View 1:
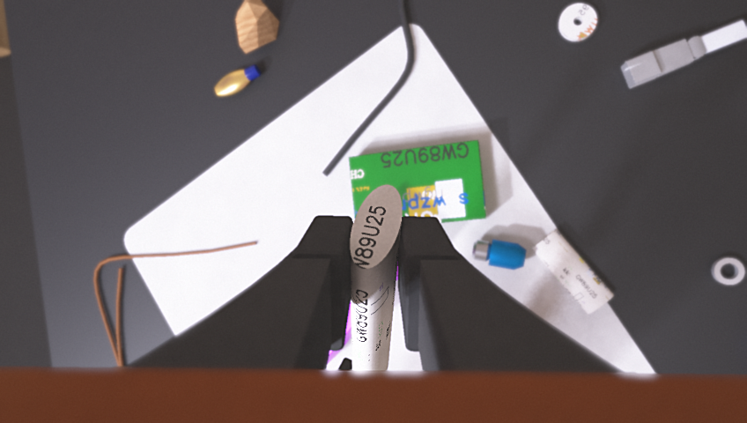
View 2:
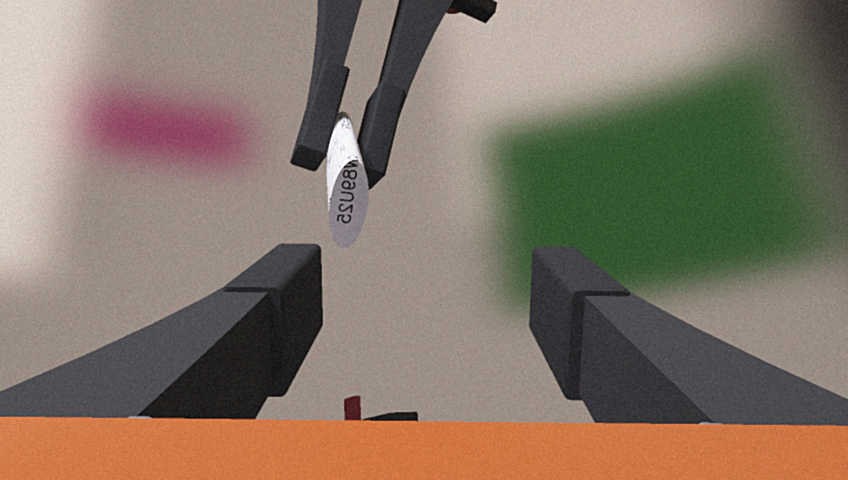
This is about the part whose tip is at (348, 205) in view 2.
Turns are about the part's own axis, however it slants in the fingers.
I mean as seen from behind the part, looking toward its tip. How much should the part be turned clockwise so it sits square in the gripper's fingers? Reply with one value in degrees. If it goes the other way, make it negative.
-13
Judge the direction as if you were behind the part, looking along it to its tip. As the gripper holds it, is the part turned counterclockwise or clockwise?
clockwise
